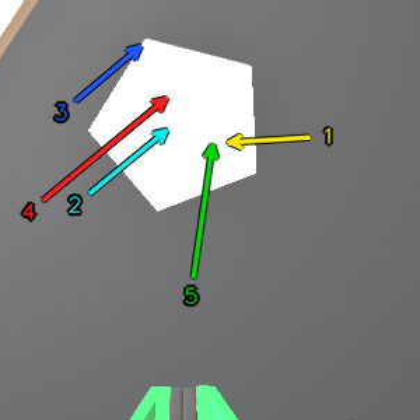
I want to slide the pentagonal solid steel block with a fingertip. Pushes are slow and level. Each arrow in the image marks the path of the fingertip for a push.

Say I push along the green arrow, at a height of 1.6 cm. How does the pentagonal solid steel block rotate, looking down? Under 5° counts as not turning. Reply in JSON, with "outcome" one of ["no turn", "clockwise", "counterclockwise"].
{"outcome": "counterclockwise"}
